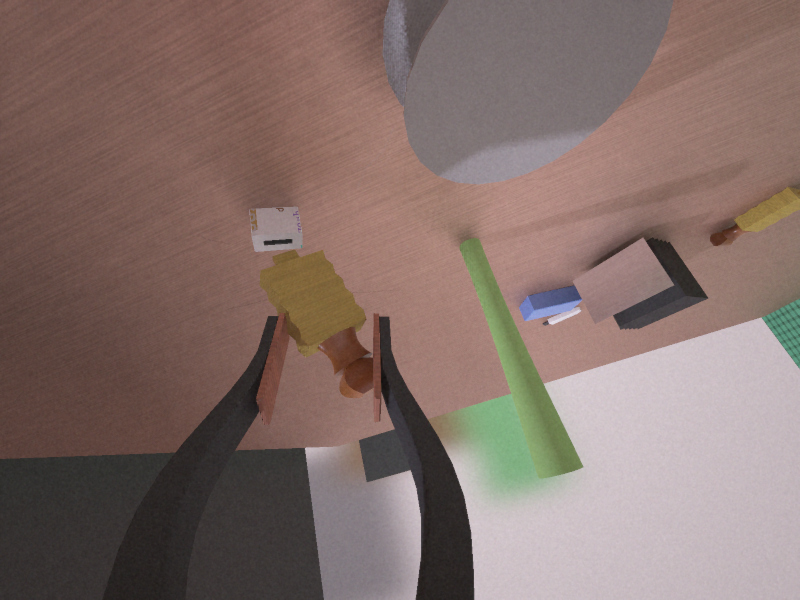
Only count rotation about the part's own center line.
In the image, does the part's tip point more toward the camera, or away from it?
away

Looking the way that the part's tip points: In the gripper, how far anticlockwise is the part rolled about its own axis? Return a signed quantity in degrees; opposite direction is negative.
-17.8

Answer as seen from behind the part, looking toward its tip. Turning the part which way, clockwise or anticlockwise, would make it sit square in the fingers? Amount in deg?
anticlockwise, 17.8 degrees

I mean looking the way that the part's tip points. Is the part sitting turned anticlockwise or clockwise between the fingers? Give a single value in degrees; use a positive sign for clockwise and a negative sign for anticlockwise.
17.8
